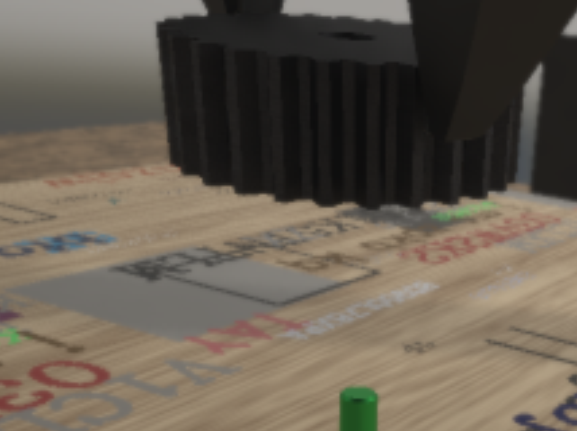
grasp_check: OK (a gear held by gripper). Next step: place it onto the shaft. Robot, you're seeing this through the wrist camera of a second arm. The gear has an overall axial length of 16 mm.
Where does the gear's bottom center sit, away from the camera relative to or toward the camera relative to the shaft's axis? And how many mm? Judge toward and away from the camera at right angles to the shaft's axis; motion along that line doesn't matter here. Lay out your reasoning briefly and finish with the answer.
Bottom at (348, 161), shaft at (358, 392)
Gap along the axis ≈ 32.6 mm
Pushed straight on, it lands at (346, 382)
Its miss has a component of 9.9 px away from the camera
Scale that way ≈ 2.42 px/mm
Offset = 9.9 / 2.42 = 4.1 mm
Final answer: Away, 4.1 mm
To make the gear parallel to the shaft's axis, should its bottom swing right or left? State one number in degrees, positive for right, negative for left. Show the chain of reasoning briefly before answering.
Bottom at (348, 161)
10 mm back along its center line: (347, 84)
If it were straight, that would be at (348, 83)
The difference has a component of 1.1 px left
At about 7.62 px/mm, that's 1.1 / 7.62 = 0.1 mm
Its upper end leans asin(0.1 / 10) = 1° that way, so its bottom points right
Final answer: -1
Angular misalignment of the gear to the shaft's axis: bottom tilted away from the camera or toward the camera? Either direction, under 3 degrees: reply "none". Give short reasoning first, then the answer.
If it were straight, the gear would be seen about 81° from end-on
It's seen about 77° from end-on
Its upper end leans 81 - 77 = 4° toward the camera, so its bottom points away from the camera
Final answer: Away
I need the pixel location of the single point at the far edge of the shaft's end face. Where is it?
(358, 386)
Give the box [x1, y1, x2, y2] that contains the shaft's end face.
[342, 386, 375, 398]
